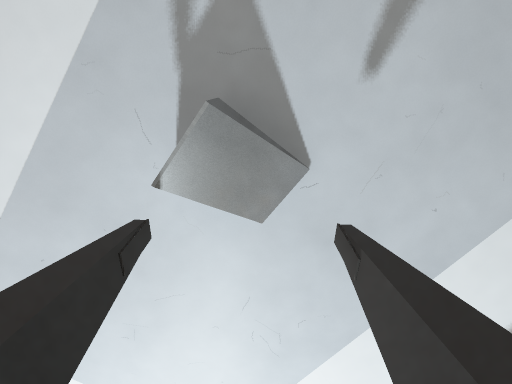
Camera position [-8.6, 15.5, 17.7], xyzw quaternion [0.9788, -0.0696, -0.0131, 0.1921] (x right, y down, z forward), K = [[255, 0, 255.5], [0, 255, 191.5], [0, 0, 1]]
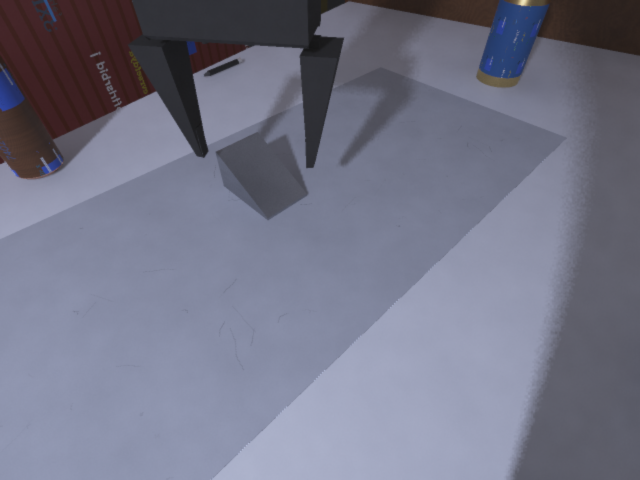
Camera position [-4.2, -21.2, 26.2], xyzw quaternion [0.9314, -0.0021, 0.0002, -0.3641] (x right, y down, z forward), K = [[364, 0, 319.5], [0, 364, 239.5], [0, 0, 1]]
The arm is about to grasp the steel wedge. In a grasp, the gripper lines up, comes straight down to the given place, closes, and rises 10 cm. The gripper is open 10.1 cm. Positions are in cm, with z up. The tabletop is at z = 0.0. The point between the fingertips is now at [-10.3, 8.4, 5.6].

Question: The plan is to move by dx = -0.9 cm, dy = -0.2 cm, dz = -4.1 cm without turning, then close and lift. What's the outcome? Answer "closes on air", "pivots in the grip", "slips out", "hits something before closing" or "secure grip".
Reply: slips out

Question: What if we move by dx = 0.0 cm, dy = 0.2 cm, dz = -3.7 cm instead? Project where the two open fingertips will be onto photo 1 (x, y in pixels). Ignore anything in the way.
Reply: [169, 198] and [319, 202]

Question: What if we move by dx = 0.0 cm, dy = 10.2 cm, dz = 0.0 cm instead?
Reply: [73, 4] and [328, 12]

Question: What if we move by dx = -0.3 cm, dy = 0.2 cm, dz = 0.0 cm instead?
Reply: [144, 225] and [330, 229]

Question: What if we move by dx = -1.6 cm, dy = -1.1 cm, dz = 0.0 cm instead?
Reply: [129, 249] and [308, 252]

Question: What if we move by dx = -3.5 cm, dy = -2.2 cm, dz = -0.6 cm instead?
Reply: [109, 262] and [276, 266]

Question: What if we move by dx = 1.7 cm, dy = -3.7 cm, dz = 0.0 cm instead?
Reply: [196, 278] and [365, 282]

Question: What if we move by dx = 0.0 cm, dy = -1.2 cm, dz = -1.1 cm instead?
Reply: [163, 235] and [330, 239]
